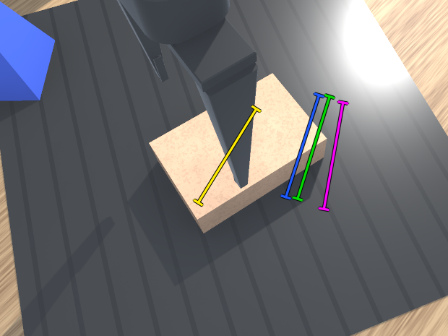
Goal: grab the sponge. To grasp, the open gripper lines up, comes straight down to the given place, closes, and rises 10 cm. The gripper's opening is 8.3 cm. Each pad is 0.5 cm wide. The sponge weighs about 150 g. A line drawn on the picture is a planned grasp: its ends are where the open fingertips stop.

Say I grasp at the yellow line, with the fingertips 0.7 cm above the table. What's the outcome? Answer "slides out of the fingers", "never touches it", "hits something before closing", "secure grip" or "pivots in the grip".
hits something before closing
